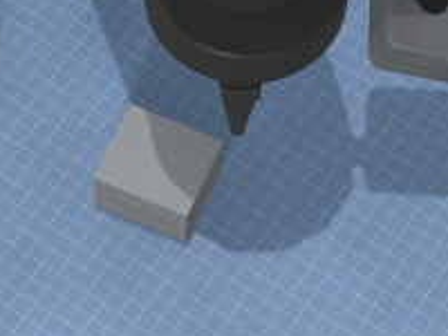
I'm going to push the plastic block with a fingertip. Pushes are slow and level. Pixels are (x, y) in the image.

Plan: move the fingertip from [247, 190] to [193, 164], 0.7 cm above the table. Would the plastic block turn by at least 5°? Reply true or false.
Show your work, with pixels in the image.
In the image, it goes mostly left.
The center of mass is at [158, 173]. Projected to the push's height, it's at [158, 181].
The push's line passes above the center of mass.
Pushing left, above the center of mass, turns it counterclockwise.
Answer: true
